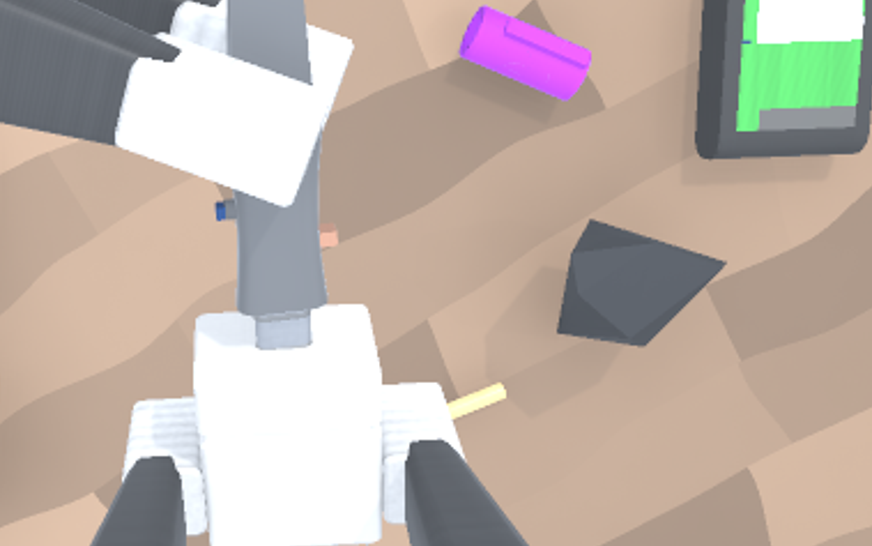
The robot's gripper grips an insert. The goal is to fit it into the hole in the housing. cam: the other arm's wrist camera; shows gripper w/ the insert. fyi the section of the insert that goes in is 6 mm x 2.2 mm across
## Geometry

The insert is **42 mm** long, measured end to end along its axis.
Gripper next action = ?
Roll the insert 6 degrees clockwise, as seen from its rear end. Then guide it straight in.
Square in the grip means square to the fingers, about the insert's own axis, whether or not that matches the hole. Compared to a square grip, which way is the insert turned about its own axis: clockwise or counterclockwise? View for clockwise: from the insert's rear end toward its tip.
Counterclockwise
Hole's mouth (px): (283, 343)
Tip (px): (284, 341)
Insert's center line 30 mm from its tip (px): (268, 71)
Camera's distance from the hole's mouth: 12.9 cm
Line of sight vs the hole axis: 58 degrees
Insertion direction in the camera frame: [0.09, 0.84, 0.54]
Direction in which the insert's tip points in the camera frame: [0.09, 0.84, 0.54]
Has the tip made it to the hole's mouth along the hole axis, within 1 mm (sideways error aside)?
Yes
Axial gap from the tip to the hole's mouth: 0 mm
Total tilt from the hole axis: 0 degrees
